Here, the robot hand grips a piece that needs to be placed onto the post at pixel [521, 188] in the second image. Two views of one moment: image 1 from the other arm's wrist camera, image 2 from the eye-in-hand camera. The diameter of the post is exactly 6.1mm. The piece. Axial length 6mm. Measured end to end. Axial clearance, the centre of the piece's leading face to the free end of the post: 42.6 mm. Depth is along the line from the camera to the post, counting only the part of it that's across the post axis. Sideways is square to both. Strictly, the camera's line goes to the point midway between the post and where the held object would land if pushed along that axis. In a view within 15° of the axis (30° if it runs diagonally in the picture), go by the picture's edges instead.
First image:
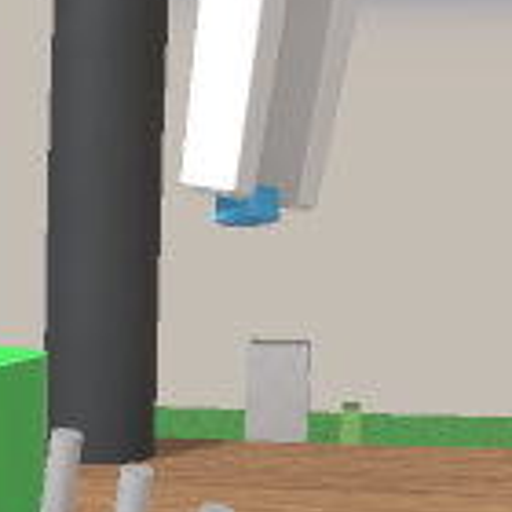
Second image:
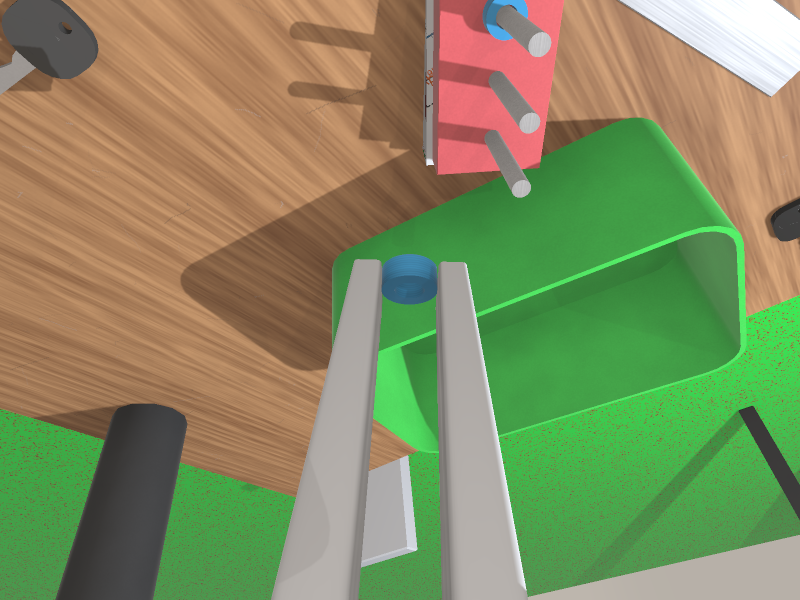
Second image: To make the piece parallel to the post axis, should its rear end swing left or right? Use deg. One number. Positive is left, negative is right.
-12

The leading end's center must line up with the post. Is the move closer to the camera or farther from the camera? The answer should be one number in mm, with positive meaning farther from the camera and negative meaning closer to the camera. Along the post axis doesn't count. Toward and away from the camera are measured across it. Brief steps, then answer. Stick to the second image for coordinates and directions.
The second image: leading end at (409,269), post at (521,188)
The first image: leading end at (248,221), post at (67,433)
Let g be the gap along the axis, d the offset away from the second image's camera, and s the offset to the right in the second image
s ≈ -35.9 mm
In the second image it looks 2.8 mm out along the axis: 0.53 g + 0.83 d + 0.17 s = 2.8
In the first image it looks 47.9 mm out along the axis: 0.95 g + 0.15 d - 0.27 s = 47.9
Solving: g = 42.8 mm, d = -16.6 mm
=> 16.6

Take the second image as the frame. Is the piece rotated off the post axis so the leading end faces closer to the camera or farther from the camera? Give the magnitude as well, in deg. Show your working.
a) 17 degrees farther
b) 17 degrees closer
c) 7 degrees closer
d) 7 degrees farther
Leading end at (409,269)
10 mm back along its center line: (409,304)
If it were straight, that would be at (413,294)
The difference has a component of 10.3 px farther from the camera
At about 3.41 px/mm, that's 10.3 / 3.41 = 3.0 mm
Its rear end leans asin(3.0 / 10) = 17° that way, so its leading end points closer to the camera
=> b
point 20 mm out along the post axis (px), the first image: (80,334)
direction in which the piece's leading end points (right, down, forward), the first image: [0.03, 0.99, -0.13]
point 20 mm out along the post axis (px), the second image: (539,221)
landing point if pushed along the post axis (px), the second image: (396,189)
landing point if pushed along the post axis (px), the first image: (217,418)

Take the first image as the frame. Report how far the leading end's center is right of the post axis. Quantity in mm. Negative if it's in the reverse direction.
29.8

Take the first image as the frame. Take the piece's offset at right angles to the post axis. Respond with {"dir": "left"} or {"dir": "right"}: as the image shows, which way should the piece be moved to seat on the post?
{"dir": "left"}
